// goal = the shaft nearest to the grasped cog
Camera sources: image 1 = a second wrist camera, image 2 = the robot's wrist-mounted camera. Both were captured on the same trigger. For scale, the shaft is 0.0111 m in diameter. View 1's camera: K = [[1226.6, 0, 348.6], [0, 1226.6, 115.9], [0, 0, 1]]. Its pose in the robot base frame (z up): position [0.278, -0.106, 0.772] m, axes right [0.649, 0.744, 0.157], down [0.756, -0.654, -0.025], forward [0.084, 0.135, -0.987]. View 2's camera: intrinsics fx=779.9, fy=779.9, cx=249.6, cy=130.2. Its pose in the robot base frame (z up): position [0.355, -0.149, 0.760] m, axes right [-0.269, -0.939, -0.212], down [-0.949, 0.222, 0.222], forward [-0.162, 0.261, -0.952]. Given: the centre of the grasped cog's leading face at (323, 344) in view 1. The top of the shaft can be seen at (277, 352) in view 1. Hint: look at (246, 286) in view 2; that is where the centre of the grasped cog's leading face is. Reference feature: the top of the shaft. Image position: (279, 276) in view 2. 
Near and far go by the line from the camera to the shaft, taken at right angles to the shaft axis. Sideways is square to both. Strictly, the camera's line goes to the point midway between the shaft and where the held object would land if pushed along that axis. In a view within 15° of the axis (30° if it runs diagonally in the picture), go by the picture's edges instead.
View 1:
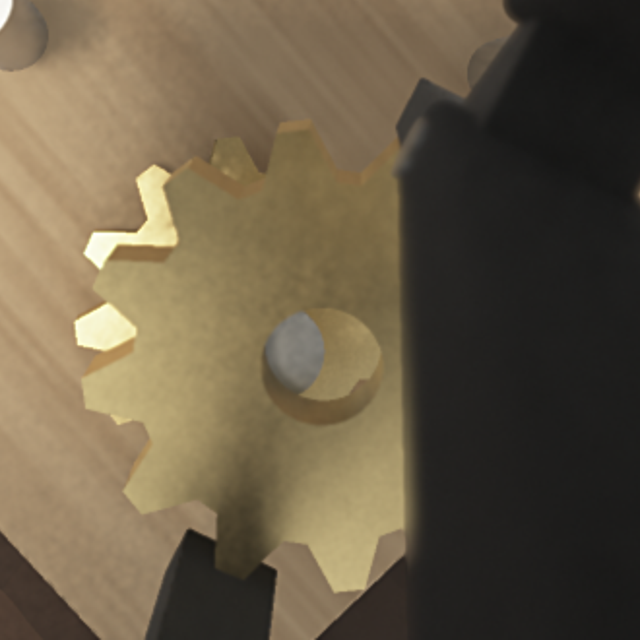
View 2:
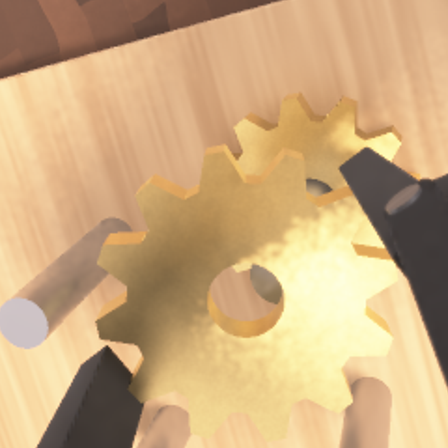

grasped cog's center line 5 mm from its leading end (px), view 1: (322, 360)
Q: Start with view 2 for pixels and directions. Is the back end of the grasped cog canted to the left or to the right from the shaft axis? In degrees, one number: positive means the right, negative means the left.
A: 9
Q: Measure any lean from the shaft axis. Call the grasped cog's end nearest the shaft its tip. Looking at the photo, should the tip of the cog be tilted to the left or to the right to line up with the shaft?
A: To the right.
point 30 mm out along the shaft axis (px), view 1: (309, 406)
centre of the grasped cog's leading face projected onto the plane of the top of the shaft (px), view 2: (253, 272)
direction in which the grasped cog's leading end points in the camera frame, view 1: [0.00, -0.14, 0.99]
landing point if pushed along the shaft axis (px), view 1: (316, 336)
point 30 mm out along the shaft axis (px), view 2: (243, 359)
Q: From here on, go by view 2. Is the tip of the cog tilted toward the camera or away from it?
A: away
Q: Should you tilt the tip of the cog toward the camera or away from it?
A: toward
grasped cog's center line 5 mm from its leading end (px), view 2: (246, 295)
